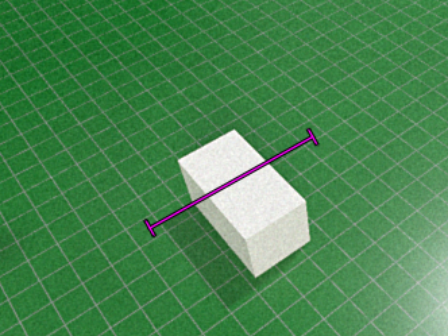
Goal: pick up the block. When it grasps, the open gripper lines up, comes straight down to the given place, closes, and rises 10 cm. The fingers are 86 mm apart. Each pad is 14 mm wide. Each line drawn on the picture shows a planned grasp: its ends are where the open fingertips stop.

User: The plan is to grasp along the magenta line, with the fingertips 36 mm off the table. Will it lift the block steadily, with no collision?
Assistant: No
